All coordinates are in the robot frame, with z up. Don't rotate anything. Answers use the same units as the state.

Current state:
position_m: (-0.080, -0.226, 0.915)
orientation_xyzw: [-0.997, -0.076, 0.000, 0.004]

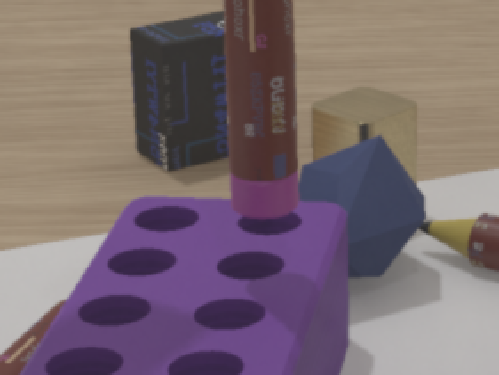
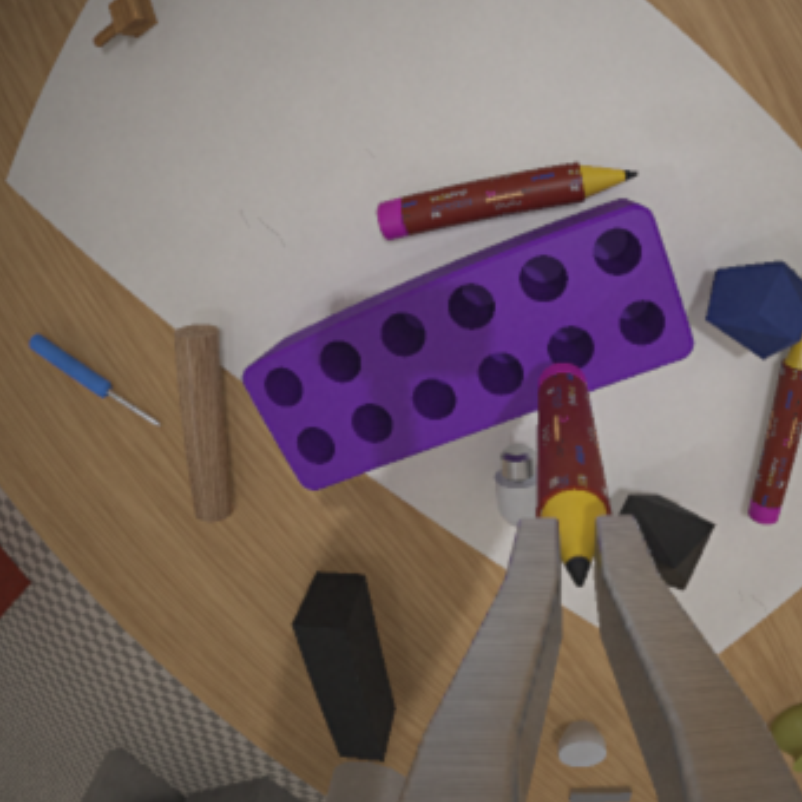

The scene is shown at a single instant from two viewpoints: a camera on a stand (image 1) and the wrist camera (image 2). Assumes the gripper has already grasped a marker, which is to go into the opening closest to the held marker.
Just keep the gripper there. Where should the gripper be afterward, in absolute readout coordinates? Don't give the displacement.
(-0.080, -0.226, 0.915)
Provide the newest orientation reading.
[-0.997, -0.076, 0.000, 0.004]
